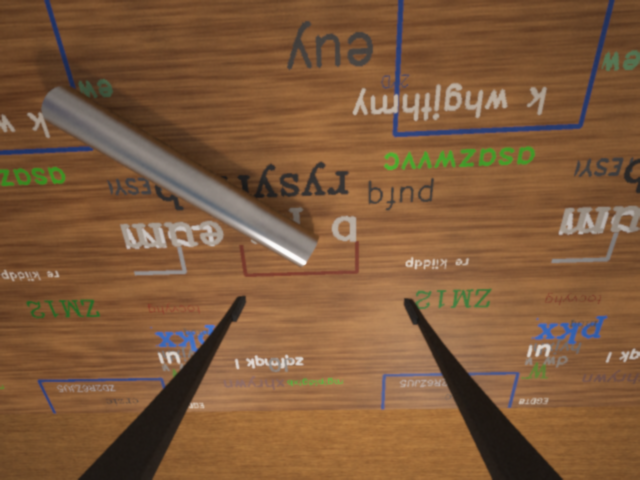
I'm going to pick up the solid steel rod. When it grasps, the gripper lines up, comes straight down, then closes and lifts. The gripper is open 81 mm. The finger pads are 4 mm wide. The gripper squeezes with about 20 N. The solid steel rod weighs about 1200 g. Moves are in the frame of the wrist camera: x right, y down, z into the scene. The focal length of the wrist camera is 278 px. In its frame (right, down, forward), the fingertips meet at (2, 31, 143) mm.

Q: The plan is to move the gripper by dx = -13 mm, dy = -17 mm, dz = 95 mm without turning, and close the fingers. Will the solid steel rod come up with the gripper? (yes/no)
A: no

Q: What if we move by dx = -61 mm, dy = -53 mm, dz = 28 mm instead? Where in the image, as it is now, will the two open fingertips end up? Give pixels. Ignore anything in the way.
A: (159, 203) and (290, 204)

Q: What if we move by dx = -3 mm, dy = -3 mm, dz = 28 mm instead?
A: (252, 283) and (384, 285)

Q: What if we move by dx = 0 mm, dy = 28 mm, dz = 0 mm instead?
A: (246, 352) and (403, 355)

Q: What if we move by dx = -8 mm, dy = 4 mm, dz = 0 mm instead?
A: (231, 306) and (388, 309)
